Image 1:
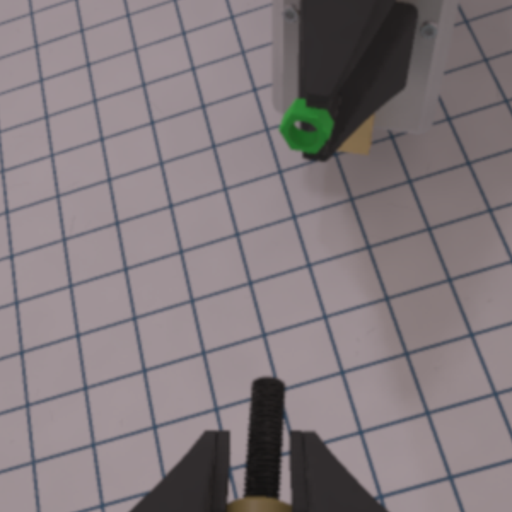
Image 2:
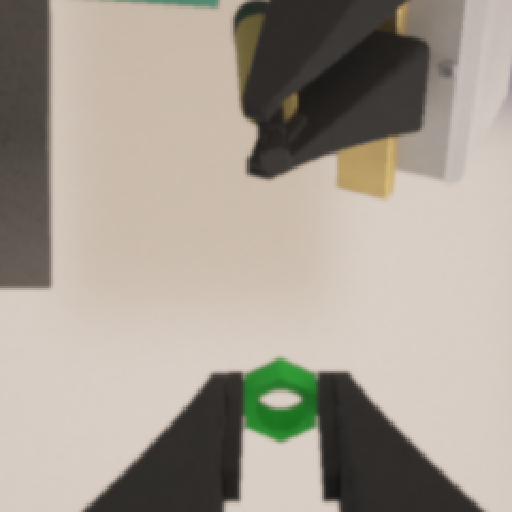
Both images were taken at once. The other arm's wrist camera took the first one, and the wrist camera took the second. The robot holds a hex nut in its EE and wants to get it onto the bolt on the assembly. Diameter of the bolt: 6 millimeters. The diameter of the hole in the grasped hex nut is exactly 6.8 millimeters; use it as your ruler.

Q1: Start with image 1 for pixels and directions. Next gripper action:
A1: Tilt the hex nut's tail end 10° left and 4° toward the camera, pivoting on its leading end. Shift the hex nut 4 mm left and 4 mm toward the camera. Then slide it straight on.
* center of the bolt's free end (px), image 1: [268, 384]
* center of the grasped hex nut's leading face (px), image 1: [303, 134]
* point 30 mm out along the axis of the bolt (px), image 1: [277, 244]
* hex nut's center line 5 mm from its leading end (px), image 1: [308, 119]
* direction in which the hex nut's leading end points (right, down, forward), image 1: [-0.23, 0.83, -0.51]
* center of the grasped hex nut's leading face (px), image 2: [280, 388]
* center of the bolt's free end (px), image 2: [275, 161]
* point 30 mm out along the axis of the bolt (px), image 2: [288, 259]
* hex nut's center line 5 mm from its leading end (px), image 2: [280, 411]
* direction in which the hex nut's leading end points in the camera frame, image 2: [0.01, -0.54, 0.84]
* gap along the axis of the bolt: 63 mm
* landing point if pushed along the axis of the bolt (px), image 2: [255, 145]
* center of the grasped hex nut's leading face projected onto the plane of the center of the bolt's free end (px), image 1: [291, 395]
